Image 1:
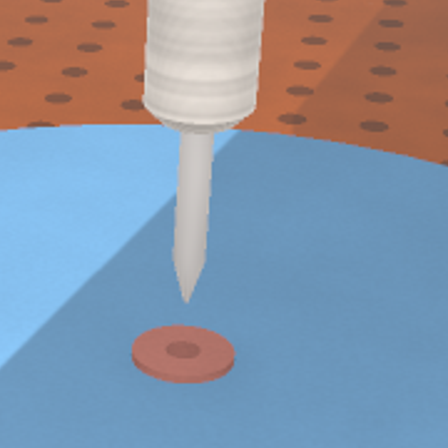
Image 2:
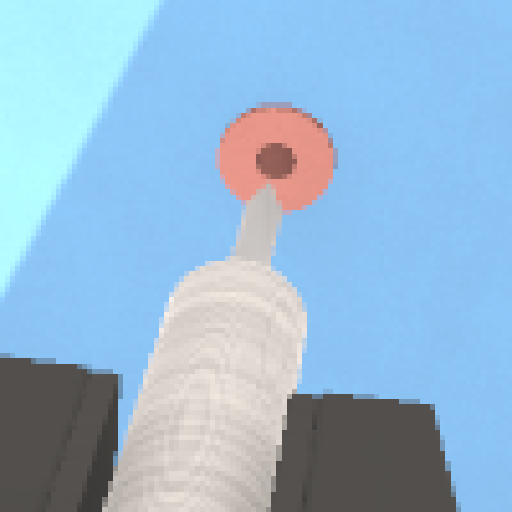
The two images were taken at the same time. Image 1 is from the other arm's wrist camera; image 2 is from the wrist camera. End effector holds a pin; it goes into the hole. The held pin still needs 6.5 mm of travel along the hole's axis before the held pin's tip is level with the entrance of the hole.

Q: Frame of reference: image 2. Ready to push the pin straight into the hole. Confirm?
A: Not yet. Shift the pin 0.6 mm away from the camera. Then guide it straight in.
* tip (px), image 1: [186, 301]
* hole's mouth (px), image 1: [183, 349]
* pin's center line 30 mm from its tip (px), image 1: [201, 67]
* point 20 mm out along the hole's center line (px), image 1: [193, 202]
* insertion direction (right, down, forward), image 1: [0.02, 0.87, 0.50]
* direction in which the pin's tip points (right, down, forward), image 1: [0.02, 0.87, 0.50]
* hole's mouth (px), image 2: [275, 161]
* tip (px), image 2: [269, 185]
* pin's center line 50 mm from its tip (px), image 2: [194, 495]
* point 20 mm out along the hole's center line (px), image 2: [253, 256]
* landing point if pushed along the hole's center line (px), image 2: [276, 156]
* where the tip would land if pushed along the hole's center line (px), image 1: [183, 347]
